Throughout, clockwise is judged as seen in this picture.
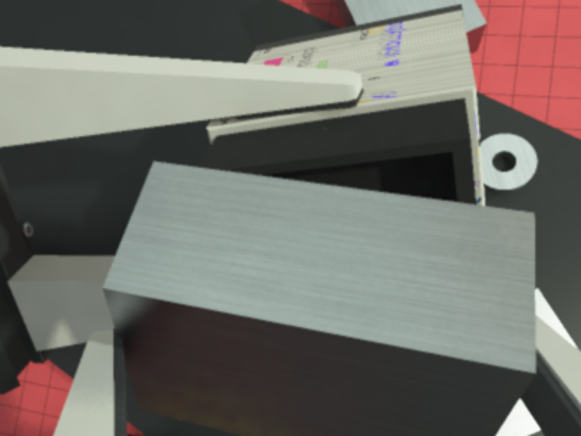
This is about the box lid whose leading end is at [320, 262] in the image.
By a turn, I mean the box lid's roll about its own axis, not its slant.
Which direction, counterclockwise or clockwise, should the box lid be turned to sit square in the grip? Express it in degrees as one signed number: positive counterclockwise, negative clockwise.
-6

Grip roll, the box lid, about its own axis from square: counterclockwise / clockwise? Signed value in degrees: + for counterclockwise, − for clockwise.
6
